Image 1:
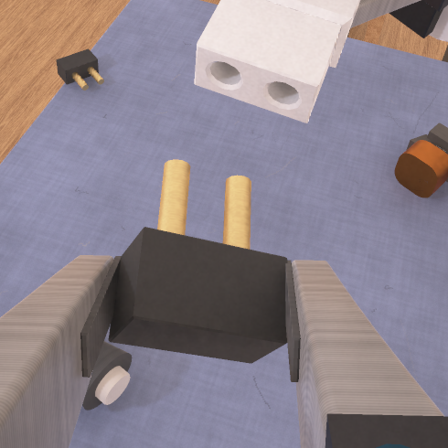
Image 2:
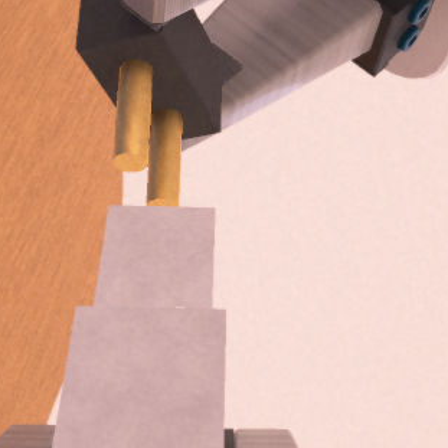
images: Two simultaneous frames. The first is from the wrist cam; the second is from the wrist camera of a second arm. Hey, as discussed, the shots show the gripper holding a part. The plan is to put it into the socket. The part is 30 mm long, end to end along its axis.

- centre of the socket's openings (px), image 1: (253,85)
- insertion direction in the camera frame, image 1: [0.33, -0.74, 0.58]
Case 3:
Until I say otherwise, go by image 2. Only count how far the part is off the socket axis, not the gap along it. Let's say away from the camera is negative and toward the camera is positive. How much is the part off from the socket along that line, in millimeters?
-1.6 mm
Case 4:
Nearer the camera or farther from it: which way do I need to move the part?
Nearer the camera.
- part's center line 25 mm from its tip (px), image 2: (154,46)
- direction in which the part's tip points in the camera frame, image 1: [0.02, -0.82, 0.58]
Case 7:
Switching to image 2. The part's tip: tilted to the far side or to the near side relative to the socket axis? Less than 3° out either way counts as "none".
far side
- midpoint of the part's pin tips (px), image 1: (208,174)
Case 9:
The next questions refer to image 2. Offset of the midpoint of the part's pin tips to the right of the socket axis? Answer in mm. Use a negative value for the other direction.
-3.5
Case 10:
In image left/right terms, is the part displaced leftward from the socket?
Yes
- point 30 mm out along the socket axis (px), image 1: (194,213)
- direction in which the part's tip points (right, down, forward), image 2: [0.00, 0.85, -0.53]
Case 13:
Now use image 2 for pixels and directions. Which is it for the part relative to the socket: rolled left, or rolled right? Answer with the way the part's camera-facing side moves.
left
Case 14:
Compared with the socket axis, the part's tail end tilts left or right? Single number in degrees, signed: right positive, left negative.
-2.4
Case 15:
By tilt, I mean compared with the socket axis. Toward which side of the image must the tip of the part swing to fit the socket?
Left
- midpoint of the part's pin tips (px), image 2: (146,185)
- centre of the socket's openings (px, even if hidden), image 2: (164,279)
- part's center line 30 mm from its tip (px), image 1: (197,340)
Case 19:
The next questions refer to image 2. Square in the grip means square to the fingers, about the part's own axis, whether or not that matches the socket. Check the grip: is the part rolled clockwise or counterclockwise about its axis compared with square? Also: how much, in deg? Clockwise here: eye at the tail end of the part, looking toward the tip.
clockwise, 24.5°
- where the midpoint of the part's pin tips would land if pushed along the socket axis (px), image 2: (135,286)
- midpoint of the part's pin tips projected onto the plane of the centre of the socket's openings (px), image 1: (244,95)
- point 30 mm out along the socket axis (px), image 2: (176,135)
